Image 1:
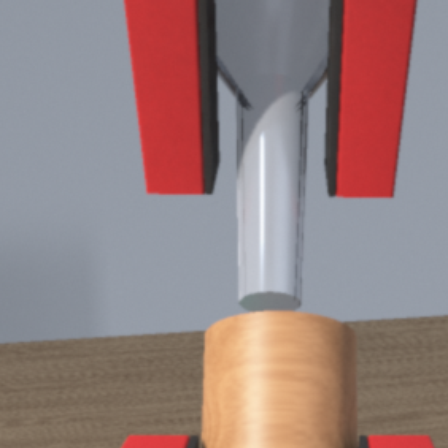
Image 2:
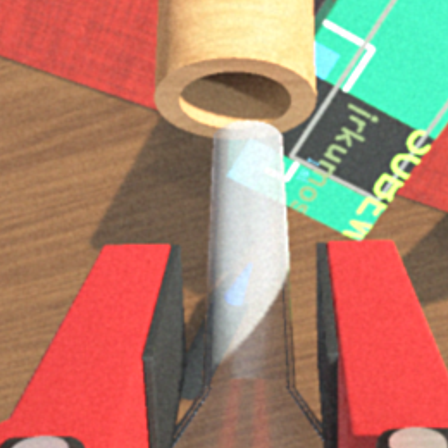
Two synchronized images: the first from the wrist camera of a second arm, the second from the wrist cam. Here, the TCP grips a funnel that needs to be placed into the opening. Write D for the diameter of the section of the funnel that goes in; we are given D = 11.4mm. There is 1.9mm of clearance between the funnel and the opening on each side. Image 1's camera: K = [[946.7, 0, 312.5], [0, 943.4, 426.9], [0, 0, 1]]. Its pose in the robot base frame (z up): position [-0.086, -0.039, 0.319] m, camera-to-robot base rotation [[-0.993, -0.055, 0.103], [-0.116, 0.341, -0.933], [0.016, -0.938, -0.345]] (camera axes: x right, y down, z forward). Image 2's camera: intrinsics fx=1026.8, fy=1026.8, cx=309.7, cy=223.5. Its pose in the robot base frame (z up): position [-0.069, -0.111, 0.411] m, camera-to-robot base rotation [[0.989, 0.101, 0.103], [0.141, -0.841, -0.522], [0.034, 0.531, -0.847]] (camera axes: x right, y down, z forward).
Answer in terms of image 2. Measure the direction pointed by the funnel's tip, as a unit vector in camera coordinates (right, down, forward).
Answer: [-0.03, -0.92, 0.40]
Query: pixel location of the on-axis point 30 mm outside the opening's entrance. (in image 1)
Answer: (282, 153)
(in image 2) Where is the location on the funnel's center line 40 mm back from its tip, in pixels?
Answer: (249, 435)
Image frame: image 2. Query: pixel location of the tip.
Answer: (247, 137)
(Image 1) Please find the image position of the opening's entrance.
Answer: (280, 338)
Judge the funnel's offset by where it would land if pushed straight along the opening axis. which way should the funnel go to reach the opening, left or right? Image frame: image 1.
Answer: right
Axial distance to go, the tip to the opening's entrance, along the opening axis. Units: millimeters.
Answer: 6 mm
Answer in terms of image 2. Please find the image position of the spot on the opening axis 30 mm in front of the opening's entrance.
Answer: (235, 310)
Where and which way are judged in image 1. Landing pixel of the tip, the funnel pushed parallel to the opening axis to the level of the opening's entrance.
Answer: (269, 338)
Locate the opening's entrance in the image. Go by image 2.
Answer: (235, 101)
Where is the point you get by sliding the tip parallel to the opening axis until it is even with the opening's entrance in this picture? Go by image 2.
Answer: (247, 101)
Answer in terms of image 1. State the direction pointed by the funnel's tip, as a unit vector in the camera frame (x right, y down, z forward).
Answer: [0.00, 0.97, -0.25]
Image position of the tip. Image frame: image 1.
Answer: (270, 303)
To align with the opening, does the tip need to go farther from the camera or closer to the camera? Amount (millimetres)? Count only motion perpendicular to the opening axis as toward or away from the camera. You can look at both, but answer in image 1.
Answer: 0 mm
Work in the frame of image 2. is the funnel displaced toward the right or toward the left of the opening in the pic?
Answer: toward the right
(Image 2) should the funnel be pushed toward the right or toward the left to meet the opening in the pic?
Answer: toward the left
